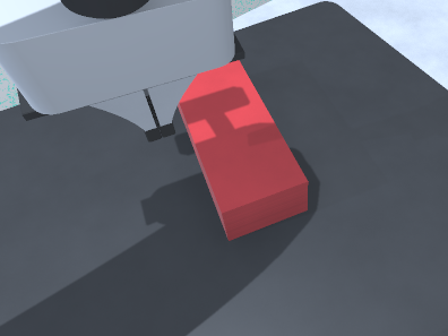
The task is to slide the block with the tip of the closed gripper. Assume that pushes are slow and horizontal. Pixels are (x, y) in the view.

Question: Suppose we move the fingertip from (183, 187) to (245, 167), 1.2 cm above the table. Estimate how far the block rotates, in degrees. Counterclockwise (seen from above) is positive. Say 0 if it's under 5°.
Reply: 26
